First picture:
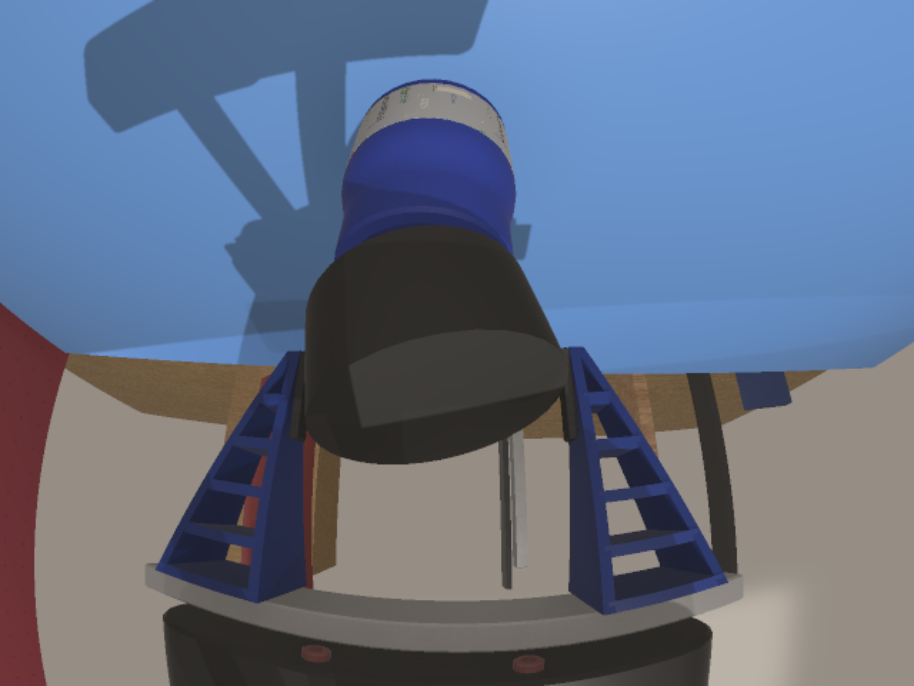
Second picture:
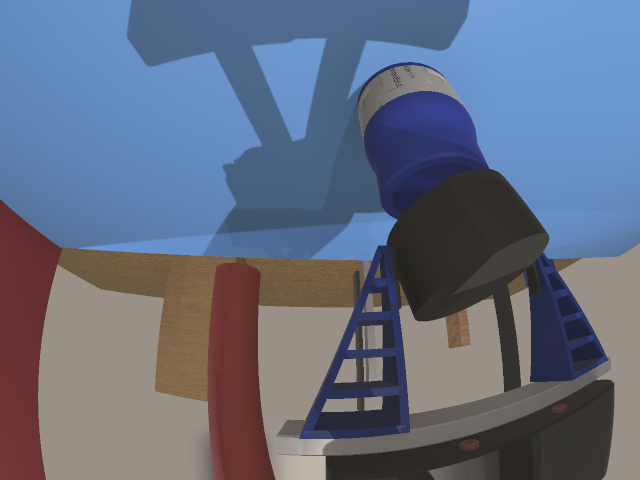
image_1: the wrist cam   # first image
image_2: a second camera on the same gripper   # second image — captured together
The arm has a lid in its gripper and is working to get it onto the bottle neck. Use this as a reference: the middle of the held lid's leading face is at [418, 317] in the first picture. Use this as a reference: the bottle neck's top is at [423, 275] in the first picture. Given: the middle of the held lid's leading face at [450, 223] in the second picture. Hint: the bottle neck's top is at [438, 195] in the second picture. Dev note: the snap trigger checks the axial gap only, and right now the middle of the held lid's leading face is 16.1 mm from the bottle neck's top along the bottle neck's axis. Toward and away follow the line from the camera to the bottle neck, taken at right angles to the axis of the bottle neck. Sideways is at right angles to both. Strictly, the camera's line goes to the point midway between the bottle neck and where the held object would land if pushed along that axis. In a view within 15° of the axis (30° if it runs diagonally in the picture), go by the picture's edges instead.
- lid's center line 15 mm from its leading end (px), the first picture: [430, 367]
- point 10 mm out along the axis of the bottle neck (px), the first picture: [422, 305]
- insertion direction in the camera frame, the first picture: [-0.01, -0.89, 0.45]
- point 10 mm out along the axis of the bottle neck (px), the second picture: [443, 215]
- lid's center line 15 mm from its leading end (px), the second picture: [469, 255]
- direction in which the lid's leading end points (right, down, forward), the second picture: [-0.23, -0.78, 0.58]
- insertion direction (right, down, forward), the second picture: [-0.01, -0.89, 0.45]
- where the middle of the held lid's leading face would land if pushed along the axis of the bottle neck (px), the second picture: [441, 190]
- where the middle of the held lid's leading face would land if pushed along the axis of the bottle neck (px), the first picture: [421, 266]
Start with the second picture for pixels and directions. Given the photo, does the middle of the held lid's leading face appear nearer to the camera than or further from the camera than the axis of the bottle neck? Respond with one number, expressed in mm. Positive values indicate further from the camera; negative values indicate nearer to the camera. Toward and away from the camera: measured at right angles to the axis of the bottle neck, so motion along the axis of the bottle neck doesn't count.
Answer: -3.6
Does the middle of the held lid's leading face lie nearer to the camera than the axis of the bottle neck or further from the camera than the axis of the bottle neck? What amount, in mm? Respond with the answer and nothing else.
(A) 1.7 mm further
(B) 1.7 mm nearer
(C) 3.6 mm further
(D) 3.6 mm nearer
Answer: D
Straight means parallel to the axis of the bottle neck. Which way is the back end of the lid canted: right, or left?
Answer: It's canted right.
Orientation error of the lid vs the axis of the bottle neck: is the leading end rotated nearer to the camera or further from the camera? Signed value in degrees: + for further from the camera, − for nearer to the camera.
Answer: 1
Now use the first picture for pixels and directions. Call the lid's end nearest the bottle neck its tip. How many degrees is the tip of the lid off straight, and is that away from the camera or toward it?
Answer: 11°, away from the camera
